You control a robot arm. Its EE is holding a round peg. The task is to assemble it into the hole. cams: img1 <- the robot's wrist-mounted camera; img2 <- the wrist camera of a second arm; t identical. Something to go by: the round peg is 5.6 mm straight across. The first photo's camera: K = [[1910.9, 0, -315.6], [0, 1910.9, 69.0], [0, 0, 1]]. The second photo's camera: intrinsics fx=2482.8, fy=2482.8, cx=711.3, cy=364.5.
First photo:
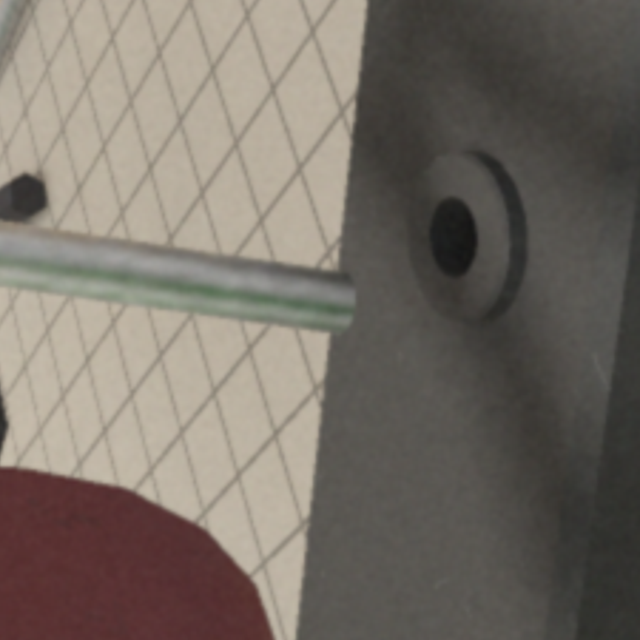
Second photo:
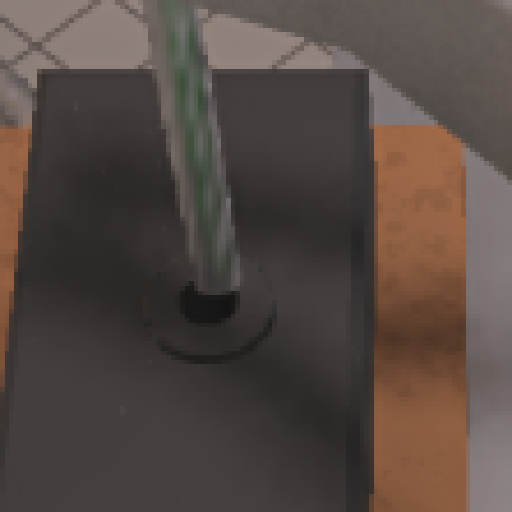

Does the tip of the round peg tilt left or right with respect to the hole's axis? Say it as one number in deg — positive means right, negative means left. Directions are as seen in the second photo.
0.3

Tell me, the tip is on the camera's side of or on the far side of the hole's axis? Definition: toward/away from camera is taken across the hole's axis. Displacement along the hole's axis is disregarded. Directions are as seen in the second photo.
camera's side

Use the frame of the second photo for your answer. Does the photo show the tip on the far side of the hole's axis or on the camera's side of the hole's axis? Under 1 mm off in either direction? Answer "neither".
camera's side

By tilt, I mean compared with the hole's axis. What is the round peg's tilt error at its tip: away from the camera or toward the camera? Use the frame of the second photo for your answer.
The tip is off by 7.7° toward the camera.

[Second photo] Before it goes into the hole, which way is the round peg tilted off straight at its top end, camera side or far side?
Far side
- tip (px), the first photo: (338,302)
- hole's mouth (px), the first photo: (453,237)
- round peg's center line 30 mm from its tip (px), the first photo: (19,256)
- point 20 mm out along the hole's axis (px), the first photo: (247,236)
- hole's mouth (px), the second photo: (208,300)
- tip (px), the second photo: (217,277)
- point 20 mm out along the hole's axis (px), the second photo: (191,197)
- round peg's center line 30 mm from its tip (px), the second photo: (183,81)
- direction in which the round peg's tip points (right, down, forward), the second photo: [-0.03, 0.66, 0.75]
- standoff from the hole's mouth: 11.9 mm
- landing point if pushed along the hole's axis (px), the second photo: (226,337)
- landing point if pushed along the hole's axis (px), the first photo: (461,302)

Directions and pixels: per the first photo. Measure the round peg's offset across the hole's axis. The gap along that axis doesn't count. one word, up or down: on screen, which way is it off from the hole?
down

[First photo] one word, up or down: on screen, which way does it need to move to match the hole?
up
